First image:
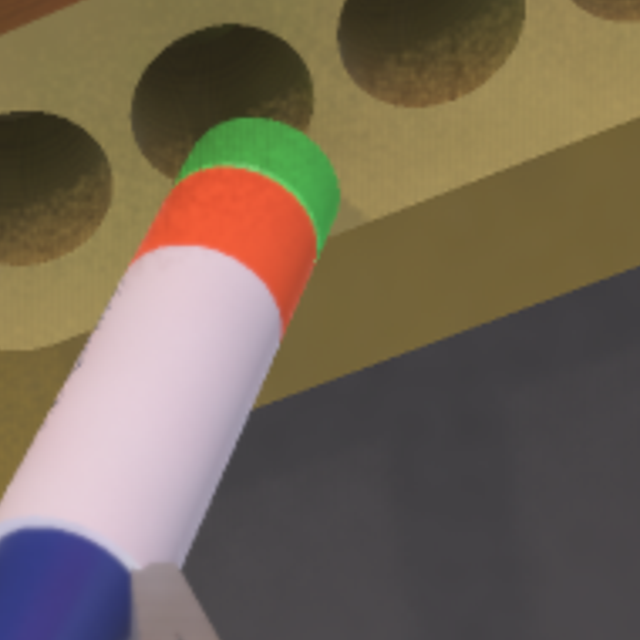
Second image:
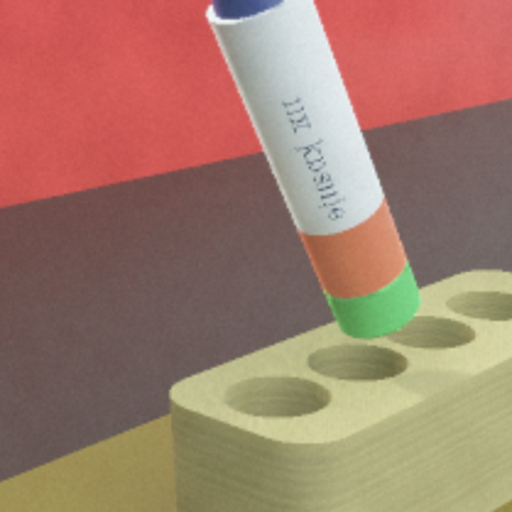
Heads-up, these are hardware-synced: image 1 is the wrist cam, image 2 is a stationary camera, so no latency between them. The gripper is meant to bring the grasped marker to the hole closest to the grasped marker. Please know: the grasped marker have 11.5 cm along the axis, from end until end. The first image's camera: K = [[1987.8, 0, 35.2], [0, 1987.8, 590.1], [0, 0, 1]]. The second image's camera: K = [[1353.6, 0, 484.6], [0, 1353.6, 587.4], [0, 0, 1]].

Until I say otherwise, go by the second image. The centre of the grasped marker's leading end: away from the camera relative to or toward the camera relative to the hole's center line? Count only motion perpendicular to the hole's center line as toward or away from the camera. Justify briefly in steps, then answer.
The second image: leading end at (380, 314), hole at (357, 362)
The first image: leading end at (264, 182), hole at (222, 108)
Let g be the gap along the axis, d the offset away from the second image's camera, and s the offset to the right in the second image
s ≈ 4.9 mm
In the second image it looks 10.3 mm out along the axis: 0.93 g + 0.36 d = 10.3
In the first image it looks 9.7 mm out along the axis: 0.52 g - 0.6 d + 0.61 s = 9.7
Solving: g = 11.5 mm, d = -1.2 mm
Final answer: Toward

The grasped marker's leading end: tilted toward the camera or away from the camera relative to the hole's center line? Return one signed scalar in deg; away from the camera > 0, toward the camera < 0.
15

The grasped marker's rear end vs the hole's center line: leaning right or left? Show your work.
Leading end at (380, 314)
50 mm back along its center line: (298, 104)
If it were straight, that would be at (385, 73)
The difference has a component of 86.5 px left
At about 5.14 px/mm, that's 86.5 / 5.14 = 16.8 mm
Its rear end leans asin(16.8 / 50) = 20° that way, so its leading end points right
Final answer: Left

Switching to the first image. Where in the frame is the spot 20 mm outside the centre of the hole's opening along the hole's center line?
(246, 198)

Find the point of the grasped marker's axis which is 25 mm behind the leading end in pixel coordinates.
(203, 306)

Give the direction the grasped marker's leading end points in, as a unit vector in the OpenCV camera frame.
[0.35, -0.68, 0.64]

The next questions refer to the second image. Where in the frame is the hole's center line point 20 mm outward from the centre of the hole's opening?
(359, 274)

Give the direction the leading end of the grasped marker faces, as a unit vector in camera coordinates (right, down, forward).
[0.27, 0.67, 0.69]

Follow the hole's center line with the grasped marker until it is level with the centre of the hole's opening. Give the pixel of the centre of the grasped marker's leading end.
(379, 364)

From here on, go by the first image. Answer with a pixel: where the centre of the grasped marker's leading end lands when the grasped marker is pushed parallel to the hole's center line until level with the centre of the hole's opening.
(250, 132)
